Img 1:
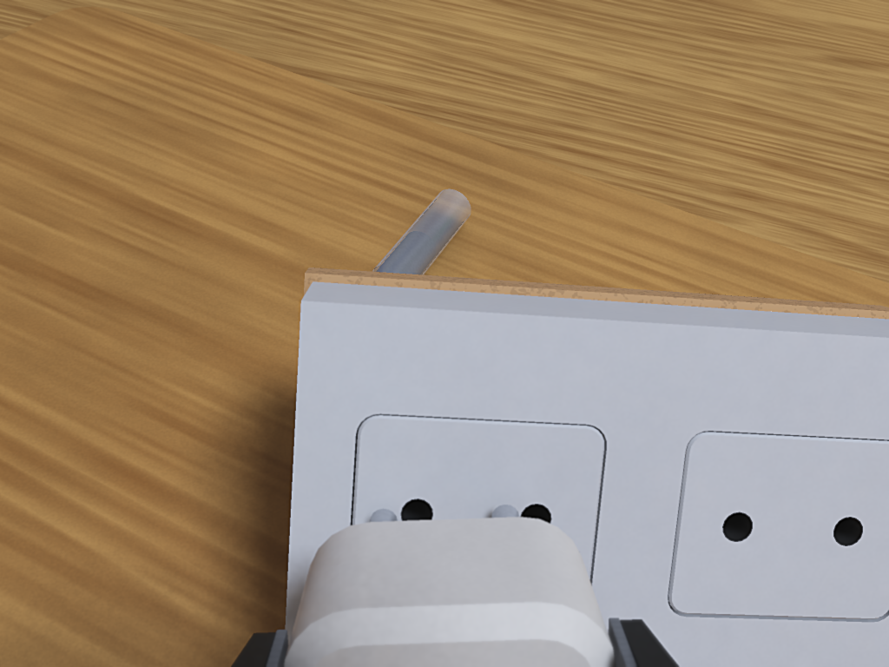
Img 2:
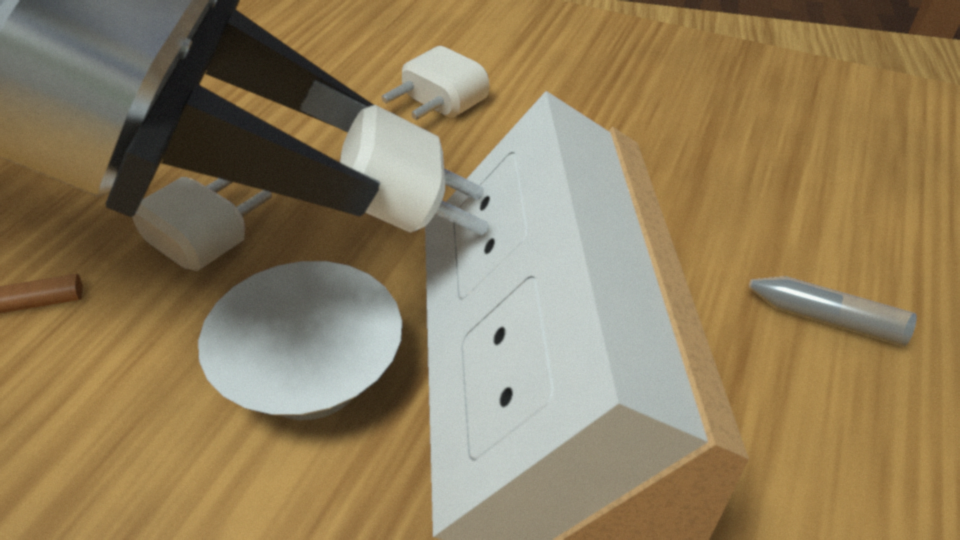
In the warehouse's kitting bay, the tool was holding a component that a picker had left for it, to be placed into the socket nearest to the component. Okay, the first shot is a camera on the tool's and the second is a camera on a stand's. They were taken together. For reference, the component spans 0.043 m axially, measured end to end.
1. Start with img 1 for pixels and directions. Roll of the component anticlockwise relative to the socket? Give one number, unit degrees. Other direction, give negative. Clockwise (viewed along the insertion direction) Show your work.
Across its leading end, its midline runs from (370, 520) to (518, 515)
Matched to the socket, that would run from (370, 513) to (518, 522)
So it's rolled about 6° anticlockwise
Answer: 6
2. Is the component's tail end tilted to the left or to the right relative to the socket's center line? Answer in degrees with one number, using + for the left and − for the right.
5
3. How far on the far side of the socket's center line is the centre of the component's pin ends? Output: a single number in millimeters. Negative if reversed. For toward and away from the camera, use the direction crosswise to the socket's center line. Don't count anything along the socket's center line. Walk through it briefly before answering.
Img 1: leading end at (444, 518), socket at (476, 516)
Img 2: leading end at (483, 211), socket at (487, 224)
Let g be the gap along the axis, d the offset away from img 1's camera, and s the offset to the right in img 1
s ≈ -4.9 mm
In img 1 it looks -1.4 mm out along the axis: 0.38 g + 0.92 d + 0.04 s = -1.4
In img 2 it looks 2.9 mm out along the axis: 0.89 g + 0.11 d - 0.43 s = 2.9
Solving: g = 1.1 mm, d = -1.8 mm
Answer: -1.8
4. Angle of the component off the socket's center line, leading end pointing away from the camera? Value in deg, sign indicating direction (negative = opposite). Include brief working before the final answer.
If it were straight, the component would be seen about 22° from end-on
It's seen about 26° from end-on
Its tail end leans 26 - 22 = 4° further from the camera, so its leading end points nearer to the camera
Answer: -4
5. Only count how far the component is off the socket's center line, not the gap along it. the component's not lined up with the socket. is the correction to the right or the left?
to the right
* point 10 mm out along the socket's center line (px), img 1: (485, 542)
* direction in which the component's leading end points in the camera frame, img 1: [-0.02, -0.25, 0.97]
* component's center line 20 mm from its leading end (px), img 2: (424, 183)
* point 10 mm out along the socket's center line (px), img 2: (459, 209)
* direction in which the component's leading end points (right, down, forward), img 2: [0.85, 0.38, 0.37]
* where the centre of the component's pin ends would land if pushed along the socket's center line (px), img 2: (485, 212)
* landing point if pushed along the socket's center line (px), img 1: (443, 515)
